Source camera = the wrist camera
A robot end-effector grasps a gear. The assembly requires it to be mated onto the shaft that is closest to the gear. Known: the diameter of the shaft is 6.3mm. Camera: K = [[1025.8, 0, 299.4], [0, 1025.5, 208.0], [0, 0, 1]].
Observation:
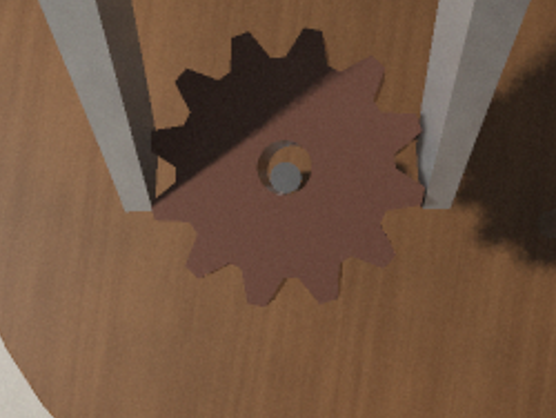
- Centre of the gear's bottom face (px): [292, 171]
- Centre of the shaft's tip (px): [285, 177]
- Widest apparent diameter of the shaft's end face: 31 px
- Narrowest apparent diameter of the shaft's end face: 31 px
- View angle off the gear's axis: 5°
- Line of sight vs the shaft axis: 4°
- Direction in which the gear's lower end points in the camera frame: [0.08, 0.00, 1.00]

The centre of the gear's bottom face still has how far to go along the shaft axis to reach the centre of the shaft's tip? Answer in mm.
Can't tell exactly from nearly end-on: probably 32 to 54 mm. A side view would settle it.
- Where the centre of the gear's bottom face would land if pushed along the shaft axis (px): [291, 185]
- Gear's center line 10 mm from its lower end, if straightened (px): [293, 166]

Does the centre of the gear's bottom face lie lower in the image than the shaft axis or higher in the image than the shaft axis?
Lower

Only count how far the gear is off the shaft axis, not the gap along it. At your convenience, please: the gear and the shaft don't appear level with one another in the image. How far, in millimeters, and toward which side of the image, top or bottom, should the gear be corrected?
Toward the top, 1.6 mm

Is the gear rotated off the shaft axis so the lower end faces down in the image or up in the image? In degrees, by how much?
Up, 2°
